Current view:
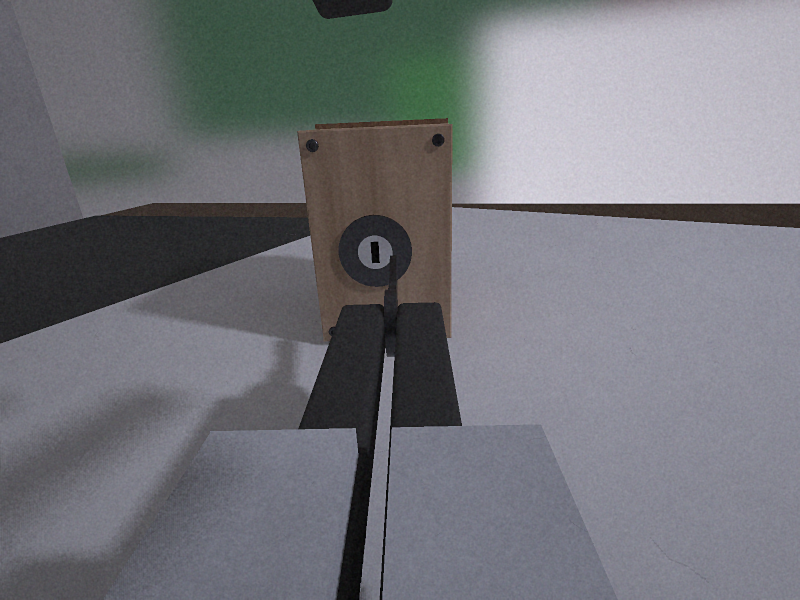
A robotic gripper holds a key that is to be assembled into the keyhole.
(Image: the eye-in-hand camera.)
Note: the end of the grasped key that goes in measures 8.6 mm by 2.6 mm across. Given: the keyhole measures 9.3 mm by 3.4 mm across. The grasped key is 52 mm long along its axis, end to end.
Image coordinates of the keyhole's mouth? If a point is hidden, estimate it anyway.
(375, 252)
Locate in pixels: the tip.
(393, 259)
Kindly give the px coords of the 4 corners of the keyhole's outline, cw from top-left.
(370, 241), (378, 241), (379, 262), (371, 263)
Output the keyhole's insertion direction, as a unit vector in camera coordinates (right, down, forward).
[0.02, -0.39, 0.92]
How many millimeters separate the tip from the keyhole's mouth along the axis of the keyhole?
12 mm
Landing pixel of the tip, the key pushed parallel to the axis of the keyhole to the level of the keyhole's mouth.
(394, 250)
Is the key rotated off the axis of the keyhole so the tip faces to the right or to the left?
left
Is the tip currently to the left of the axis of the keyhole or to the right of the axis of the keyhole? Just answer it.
right
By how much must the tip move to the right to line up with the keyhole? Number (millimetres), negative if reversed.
-8
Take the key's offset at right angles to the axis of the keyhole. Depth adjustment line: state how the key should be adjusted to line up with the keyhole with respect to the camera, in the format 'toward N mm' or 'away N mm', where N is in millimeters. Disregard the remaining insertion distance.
away 3 mm
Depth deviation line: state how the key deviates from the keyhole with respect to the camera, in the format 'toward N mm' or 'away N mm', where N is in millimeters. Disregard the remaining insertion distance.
toward 3 mm
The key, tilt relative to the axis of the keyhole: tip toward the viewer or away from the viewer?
toward
